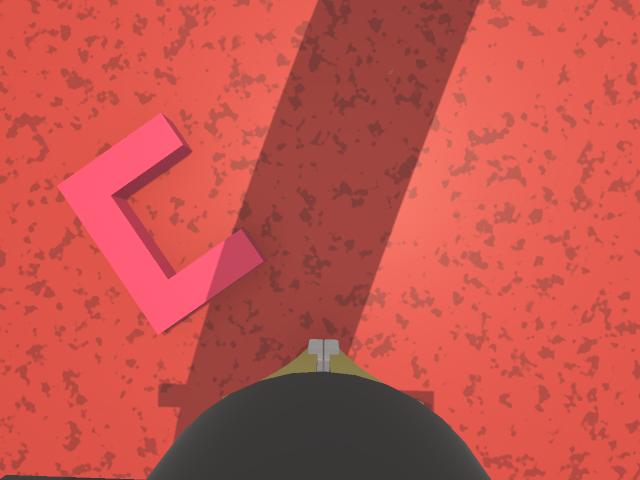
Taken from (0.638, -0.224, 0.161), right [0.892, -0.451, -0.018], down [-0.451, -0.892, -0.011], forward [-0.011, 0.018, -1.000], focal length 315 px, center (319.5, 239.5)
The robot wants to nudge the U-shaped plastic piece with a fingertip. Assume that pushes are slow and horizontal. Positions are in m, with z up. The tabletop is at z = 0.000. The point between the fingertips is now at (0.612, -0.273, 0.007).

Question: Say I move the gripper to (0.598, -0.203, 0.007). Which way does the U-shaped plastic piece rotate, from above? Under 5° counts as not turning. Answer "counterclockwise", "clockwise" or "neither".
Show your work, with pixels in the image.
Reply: The push goes from (323, 356) to (233, 241).
In the image, it goes mostly up.
The center of mass is at (155, 231).
The push's line passes right of the center of mass.
Pushing up, right of the center of mass, turns it counterclockwise.
Answer: counterclockwise

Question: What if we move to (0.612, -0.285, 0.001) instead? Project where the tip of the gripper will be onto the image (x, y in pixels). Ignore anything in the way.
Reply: (334, 373)
